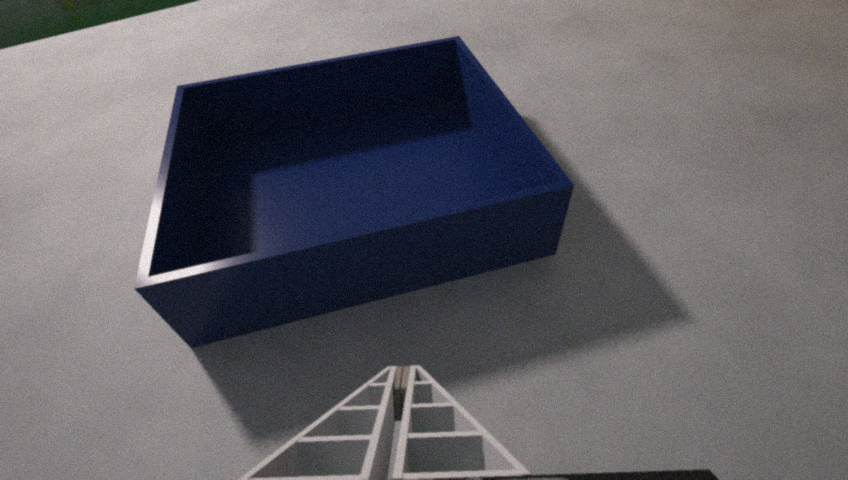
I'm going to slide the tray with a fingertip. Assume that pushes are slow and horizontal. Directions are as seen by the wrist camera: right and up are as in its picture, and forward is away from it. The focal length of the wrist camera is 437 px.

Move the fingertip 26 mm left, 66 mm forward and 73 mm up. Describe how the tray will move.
It slides along with almost no turn.

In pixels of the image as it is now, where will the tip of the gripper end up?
(356, 183)

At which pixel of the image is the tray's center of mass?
(352, 174)

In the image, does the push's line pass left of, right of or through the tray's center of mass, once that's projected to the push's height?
Through it
